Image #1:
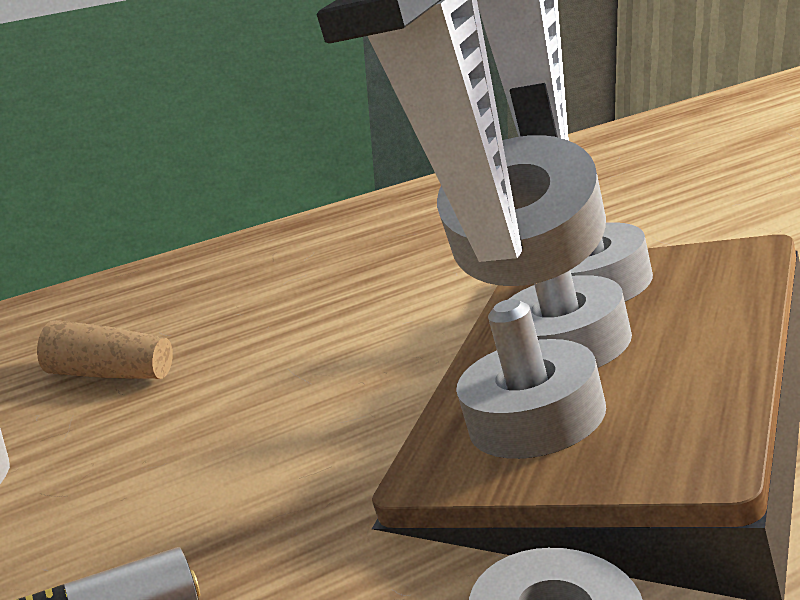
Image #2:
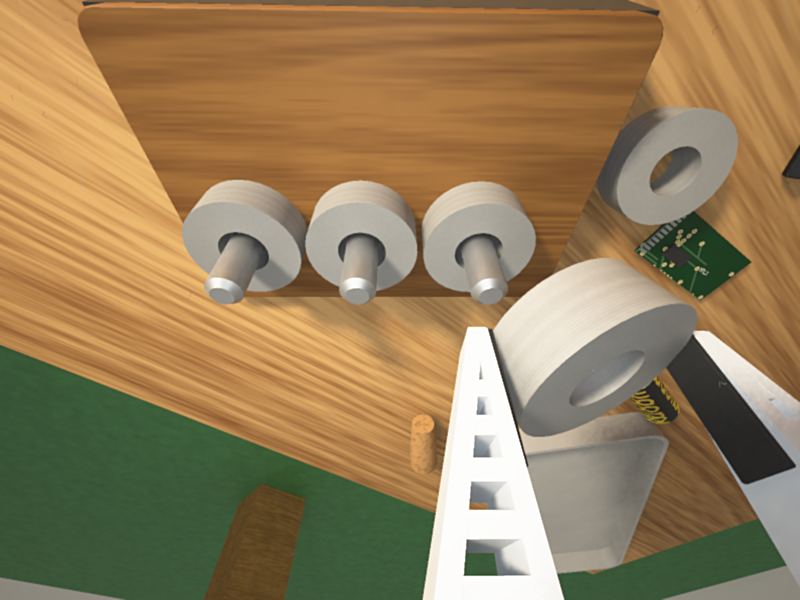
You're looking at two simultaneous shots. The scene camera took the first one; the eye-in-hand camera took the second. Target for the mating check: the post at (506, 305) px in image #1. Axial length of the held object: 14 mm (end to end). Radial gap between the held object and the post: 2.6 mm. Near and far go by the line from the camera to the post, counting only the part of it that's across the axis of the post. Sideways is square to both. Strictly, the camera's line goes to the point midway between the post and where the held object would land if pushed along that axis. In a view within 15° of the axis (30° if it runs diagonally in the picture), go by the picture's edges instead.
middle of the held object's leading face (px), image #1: (527, 231)
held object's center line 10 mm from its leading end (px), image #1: (518, 199)
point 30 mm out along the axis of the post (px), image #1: (478, 197)
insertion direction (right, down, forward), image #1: [0.27, 0.88, 0.38]
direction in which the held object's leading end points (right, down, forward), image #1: [0.28, 0.69, 0.67]
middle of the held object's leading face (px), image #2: (556, 329)
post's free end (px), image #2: (490, 296)
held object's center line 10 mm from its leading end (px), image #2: (591, 364)
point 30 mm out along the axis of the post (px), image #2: (516, 389)
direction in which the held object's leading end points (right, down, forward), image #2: [-0.33, -0.62, 0.71]
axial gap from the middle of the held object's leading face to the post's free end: 22.6 mm
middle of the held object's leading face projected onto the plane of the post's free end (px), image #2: (528, 263)
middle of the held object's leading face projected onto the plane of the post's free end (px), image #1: (548, 314)
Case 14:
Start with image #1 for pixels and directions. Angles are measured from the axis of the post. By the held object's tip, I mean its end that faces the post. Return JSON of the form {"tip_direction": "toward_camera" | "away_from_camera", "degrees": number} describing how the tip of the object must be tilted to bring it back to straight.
{"tip_direction": "toward_camera", "degrees": 20}
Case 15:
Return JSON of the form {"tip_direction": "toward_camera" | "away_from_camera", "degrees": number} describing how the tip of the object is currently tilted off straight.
{"tip_direction": "away_from_camera", "degrees": 20}
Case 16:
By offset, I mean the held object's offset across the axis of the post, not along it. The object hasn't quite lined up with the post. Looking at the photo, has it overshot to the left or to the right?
It has overshot to the right.
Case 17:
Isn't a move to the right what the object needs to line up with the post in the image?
No
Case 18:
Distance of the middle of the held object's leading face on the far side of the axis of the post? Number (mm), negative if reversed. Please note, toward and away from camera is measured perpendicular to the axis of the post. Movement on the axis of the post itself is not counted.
-11.3
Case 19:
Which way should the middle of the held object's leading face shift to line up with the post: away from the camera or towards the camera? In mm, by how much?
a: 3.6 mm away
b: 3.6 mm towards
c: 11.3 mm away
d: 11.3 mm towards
c
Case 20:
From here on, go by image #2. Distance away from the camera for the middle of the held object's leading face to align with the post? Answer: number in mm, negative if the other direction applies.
8.1
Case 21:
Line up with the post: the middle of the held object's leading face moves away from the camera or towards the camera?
away
